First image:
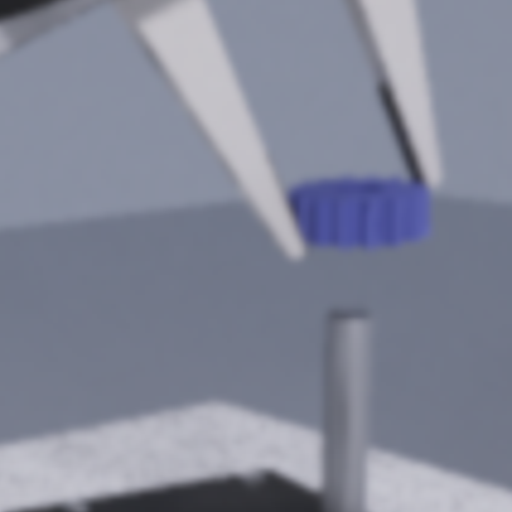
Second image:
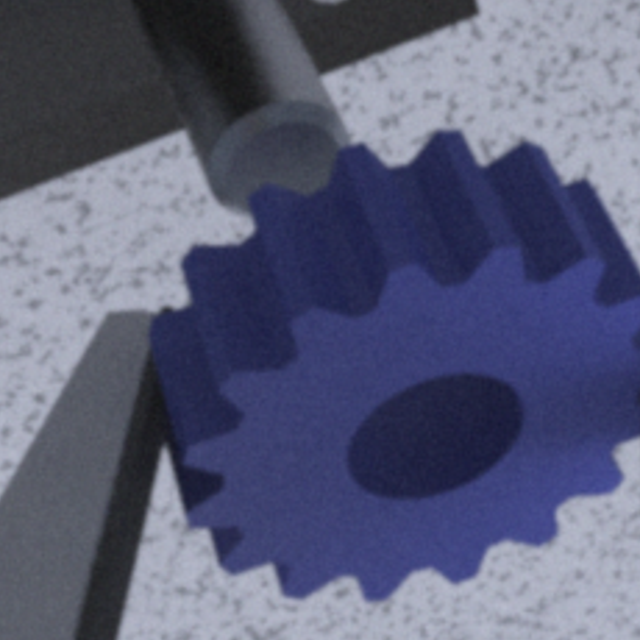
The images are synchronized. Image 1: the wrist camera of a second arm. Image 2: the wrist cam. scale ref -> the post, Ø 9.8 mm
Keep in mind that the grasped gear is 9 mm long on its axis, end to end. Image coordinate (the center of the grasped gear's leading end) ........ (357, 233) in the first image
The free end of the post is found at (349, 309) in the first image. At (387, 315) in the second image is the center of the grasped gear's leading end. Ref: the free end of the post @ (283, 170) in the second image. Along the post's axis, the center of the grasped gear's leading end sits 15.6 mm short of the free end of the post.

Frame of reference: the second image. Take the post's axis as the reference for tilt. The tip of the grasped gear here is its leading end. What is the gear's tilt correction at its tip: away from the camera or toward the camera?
The tip needs 2° away from the camera.
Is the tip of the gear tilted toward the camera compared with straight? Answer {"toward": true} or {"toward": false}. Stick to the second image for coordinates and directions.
{"toward": true}
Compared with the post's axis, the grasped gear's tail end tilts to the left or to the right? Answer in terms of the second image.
left
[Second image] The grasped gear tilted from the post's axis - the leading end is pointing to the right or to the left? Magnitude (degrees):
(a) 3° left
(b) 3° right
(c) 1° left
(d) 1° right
b
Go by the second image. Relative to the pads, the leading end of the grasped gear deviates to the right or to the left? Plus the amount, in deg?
left, 22°
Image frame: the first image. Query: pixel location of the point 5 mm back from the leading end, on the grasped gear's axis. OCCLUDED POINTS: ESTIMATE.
(358, 209)
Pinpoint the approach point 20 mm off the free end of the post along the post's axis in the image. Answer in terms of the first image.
(352, 213)
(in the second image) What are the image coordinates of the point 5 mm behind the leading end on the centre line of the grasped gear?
(412, 378)
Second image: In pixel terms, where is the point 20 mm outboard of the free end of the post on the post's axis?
(385, 385)
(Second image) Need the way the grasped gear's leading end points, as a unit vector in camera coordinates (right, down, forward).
[-0.29, -0.61, 0.74]
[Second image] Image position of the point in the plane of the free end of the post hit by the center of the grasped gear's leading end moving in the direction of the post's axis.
(307, 154)
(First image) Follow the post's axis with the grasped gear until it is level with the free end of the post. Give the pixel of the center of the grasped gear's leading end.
(355, 308)
